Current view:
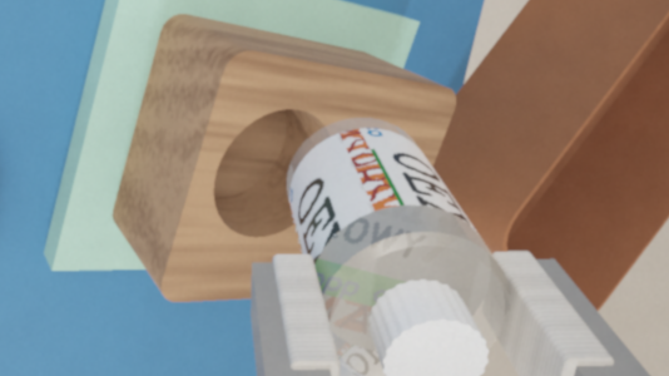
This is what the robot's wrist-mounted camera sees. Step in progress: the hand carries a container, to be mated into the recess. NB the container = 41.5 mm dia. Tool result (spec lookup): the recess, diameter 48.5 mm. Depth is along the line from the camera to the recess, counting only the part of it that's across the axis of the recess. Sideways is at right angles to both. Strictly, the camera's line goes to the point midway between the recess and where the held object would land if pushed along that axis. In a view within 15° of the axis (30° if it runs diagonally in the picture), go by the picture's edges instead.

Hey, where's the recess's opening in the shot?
[276, 174]
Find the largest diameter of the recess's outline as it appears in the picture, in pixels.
140
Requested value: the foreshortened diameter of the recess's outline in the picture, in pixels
103
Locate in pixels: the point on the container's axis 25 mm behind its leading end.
[374, 223]
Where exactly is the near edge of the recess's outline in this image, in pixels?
[231, 142]
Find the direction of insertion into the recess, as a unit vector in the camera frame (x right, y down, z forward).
[-0.45, -0.33, 0.83]
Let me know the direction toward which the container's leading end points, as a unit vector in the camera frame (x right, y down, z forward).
[-0.01, -0.37, 0.93]
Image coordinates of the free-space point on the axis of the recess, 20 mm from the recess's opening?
[310, 202]
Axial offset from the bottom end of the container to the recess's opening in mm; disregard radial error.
31.0 mm
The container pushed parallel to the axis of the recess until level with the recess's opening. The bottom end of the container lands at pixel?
[296, 137]
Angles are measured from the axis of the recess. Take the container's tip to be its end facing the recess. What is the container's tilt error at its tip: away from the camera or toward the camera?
The tip is off by 20° away from the camera.
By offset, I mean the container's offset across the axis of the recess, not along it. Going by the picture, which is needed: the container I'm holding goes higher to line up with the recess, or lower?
lower
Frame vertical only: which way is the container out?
Toward the top
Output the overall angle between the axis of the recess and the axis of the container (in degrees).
26
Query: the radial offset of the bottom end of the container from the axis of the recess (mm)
14.7
